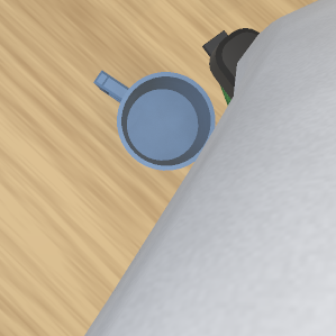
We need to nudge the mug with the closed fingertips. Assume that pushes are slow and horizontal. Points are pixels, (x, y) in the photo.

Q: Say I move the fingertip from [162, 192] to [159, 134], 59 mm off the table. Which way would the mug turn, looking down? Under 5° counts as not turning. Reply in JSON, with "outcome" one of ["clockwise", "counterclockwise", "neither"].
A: {"outcome": "neither"}
